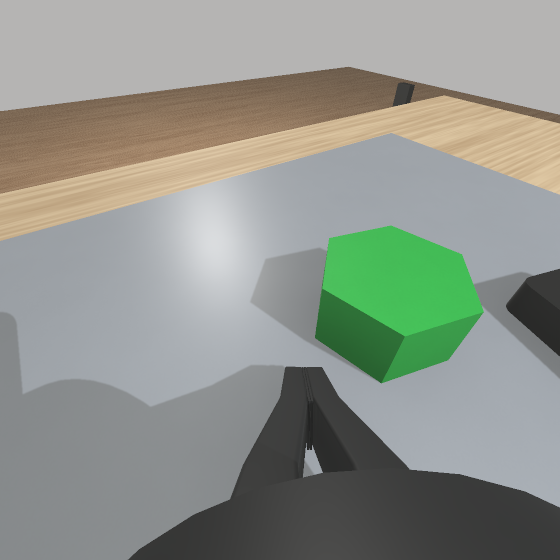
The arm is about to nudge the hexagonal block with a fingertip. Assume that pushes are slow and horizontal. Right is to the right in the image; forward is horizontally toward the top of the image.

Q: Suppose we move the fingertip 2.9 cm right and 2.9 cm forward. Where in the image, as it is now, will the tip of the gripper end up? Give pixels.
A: [363, 327]

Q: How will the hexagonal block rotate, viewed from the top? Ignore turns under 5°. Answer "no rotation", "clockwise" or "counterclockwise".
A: no rotation
